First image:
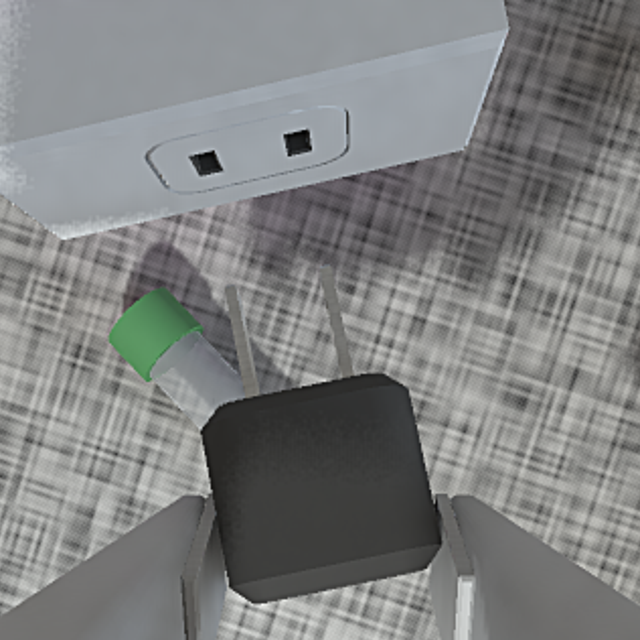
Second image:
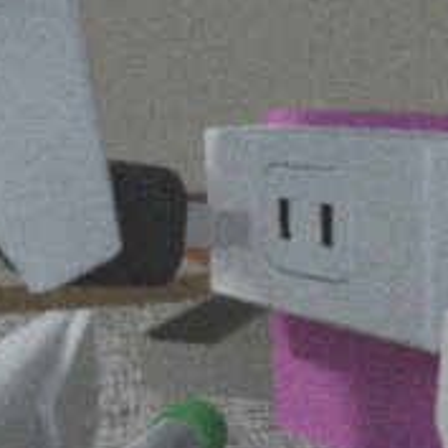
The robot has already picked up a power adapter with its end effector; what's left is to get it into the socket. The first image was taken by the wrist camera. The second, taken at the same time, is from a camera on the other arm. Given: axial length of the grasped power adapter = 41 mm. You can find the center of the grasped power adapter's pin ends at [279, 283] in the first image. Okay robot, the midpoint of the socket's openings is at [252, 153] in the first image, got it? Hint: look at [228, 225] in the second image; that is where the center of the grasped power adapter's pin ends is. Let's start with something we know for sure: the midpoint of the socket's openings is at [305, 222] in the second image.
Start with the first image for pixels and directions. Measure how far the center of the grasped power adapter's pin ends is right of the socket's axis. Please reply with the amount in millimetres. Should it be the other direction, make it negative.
0.0
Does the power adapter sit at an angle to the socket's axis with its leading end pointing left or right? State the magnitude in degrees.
0°
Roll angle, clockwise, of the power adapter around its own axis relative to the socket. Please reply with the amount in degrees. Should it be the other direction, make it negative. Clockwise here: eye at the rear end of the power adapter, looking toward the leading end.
+2
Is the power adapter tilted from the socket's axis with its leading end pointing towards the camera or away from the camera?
away
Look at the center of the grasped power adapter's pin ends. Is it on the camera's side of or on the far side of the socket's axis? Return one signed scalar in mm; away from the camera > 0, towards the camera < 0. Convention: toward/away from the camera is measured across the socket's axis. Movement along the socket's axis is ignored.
-1.6
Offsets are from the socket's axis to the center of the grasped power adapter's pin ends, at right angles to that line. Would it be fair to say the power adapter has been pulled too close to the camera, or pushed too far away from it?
pulled
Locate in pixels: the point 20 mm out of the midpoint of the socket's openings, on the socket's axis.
[283, 299]
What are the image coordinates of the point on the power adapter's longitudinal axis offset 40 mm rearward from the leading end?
[339, 577]
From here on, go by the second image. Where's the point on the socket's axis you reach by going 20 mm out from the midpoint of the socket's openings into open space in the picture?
[220, 235]
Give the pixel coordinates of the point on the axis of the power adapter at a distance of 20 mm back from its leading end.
[133, 221]
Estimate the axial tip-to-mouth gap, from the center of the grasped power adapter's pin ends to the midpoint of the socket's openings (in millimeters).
18.1 mm
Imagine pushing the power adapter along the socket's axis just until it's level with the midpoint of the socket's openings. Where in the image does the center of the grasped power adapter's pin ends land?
[304, 213]
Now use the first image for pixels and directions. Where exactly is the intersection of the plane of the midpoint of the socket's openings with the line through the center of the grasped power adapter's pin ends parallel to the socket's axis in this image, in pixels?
[251, 149]
